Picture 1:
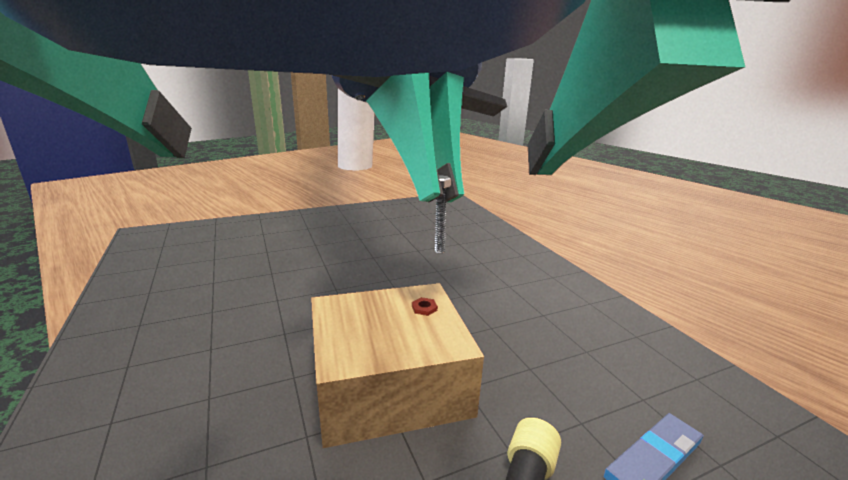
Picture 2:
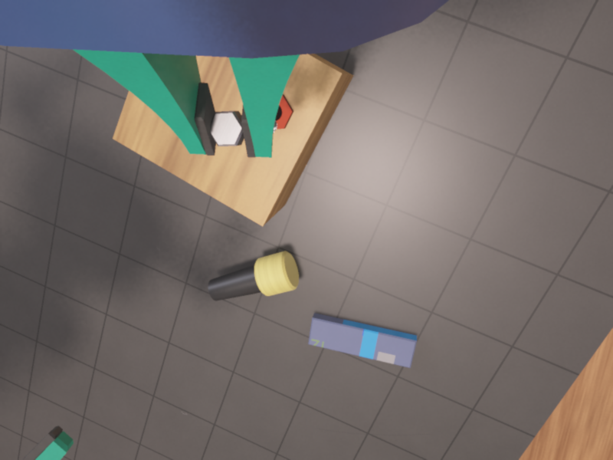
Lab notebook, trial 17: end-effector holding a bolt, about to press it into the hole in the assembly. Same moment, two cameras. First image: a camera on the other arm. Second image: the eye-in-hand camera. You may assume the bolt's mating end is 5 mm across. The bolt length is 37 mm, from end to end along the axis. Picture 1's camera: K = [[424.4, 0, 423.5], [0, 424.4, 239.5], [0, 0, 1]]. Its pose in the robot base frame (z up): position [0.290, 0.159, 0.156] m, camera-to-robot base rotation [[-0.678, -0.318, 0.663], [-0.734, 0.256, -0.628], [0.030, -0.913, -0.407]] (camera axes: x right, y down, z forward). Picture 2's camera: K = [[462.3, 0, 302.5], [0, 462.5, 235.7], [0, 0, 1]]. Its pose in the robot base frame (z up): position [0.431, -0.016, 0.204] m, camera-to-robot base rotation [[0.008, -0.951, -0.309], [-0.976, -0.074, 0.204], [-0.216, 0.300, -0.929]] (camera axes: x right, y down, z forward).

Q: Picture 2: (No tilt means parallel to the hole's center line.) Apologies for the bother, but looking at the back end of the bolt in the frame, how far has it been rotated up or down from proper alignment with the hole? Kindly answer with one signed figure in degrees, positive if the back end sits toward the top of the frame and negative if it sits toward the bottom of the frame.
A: +3°

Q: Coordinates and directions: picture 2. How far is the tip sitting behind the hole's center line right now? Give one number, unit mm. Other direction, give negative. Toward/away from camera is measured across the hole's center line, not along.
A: -6.2

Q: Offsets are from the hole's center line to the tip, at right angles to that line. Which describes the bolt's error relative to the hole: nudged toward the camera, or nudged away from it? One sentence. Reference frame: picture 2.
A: It's nudged toward the camera.

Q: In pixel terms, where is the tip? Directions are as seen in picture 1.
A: (440, 251)

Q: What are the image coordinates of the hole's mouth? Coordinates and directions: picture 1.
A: (424, 304)

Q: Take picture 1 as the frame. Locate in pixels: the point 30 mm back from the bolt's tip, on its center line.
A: (440, 191)

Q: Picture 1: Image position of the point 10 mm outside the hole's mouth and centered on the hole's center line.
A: (425, 287)

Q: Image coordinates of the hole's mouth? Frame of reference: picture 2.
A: (273, 112)

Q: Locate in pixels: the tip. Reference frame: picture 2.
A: (269, 125)

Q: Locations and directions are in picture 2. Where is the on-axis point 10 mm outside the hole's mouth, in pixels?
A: (265, 113)

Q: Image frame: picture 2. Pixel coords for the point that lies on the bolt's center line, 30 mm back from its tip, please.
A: (235, 128)

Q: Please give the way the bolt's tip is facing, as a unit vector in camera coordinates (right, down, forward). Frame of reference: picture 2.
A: [0.21, -0.25, 0.95]

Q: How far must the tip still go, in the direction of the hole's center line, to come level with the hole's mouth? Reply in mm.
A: 28.3 mm

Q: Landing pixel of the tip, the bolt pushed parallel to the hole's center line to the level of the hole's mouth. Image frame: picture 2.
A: (292, 119)

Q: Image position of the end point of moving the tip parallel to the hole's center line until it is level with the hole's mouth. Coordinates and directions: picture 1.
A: (437, 301)
